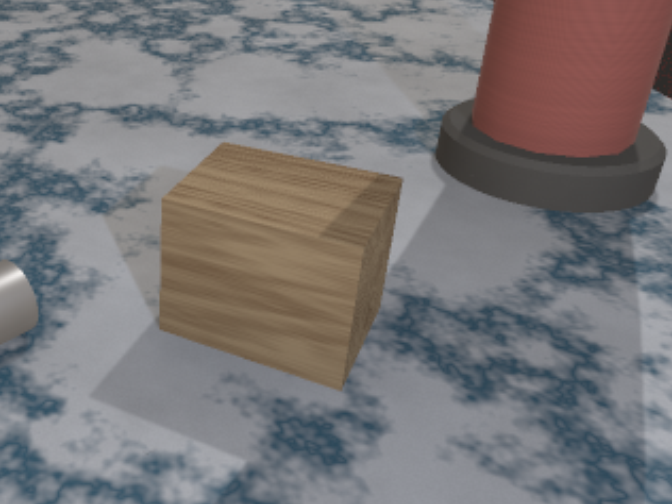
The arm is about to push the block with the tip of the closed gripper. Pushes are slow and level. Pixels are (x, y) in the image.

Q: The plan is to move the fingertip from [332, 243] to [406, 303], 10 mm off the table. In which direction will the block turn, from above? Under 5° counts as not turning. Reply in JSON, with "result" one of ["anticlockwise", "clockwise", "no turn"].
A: {"result": "clockwise"}
